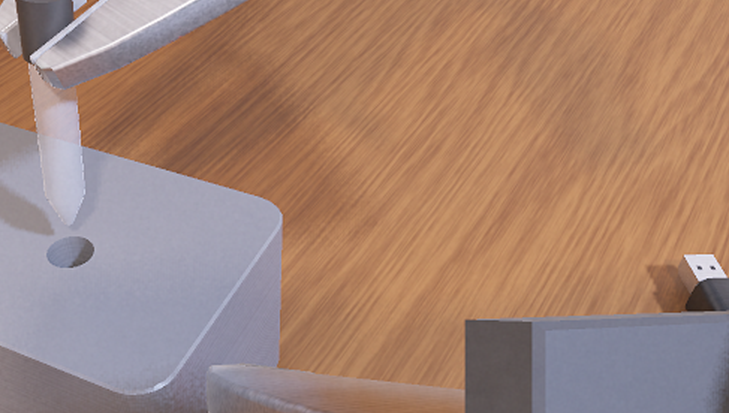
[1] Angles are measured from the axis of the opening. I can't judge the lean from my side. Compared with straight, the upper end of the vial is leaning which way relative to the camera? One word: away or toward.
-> away

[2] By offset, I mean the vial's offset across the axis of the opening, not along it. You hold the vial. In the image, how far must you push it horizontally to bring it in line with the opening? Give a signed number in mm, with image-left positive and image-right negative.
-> +1.0 mm

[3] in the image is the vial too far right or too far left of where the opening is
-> too far right

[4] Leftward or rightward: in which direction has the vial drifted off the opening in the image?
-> Rightward

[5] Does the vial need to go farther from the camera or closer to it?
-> Closer to the camera, by 1.9 mm.

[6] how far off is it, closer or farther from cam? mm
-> farther, 1.9 mm

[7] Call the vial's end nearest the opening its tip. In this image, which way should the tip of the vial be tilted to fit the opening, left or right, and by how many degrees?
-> Right, 5 degrees

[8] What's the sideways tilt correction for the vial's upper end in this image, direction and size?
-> Left, 5°
